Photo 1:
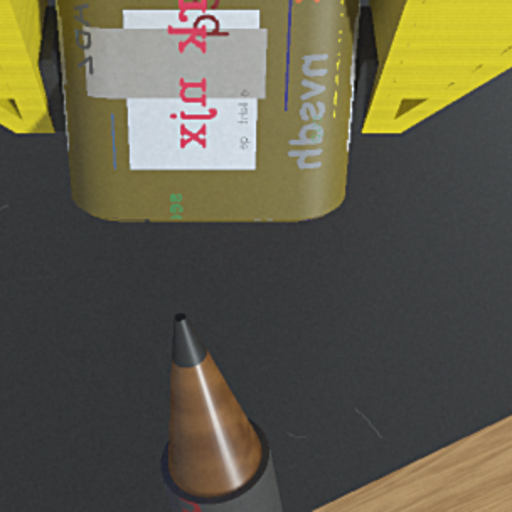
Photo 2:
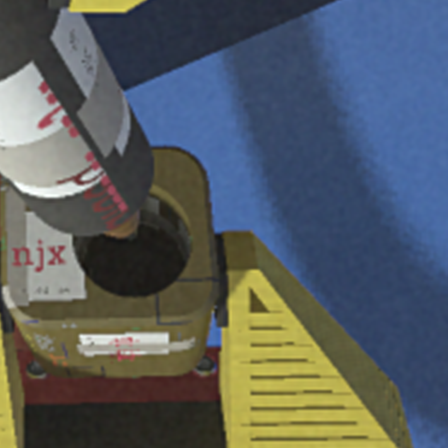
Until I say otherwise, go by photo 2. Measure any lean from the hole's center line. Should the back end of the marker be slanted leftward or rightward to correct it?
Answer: It should be slanted rightward.
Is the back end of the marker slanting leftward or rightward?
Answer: It slants leftward.
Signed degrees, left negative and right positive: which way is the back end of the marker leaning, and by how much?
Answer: -10°
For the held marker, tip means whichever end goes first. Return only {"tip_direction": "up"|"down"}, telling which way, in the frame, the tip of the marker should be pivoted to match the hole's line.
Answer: {"tip_direction": "up"}
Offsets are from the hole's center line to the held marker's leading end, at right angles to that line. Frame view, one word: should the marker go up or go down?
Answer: up
